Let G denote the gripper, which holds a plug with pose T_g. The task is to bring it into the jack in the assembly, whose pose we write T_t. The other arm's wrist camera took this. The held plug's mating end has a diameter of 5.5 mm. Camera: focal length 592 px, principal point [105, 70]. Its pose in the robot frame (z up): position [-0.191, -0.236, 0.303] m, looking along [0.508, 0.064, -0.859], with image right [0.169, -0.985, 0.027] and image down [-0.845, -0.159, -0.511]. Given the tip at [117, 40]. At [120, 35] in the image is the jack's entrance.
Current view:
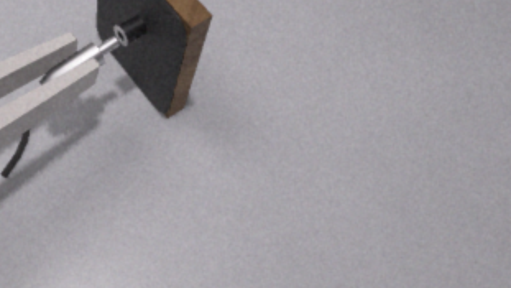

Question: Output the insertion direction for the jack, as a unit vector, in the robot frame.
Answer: [0.69, -0.72, 0.00]
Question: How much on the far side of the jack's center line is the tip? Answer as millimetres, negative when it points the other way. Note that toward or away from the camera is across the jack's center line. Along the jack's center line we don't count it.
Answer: -1.1
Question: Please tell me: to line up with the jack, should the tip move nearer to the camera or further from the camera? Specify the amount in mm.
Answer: 1.1 mm further
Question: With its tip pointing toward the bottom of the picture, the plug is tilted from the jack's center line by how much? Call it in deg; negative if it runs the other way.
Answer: -4
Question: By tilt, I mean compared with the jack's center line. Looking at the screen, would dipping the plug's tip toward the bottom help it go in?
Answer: Yes
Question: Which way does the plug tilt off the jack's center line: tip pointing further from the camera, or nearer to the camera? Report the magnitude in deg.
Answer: 9° nearer
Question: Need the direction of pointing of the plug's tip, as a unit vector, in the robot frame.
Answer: [0.68, -0.72, 0.17]
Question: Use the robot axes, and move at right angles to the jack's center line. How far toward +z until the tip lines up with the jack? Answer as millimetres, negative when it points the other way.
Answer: -0.5
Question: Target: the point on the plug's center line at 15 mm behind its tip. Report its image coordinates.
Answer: [91, 57]
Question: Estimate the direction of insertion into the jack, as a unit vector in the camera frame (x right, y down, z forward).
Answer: [0.83, -0.47, 0.31]
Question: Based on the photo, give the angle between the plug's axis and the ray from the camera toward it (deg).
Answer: 79
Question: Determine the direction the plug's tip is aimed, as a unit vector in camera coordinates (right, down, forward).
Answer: [0.82, -0.55, 0.15]
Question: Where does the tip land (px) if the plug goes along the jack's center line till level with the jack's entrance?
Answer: [122, 37]
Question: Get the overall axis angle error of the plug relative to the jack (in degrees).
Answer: 10
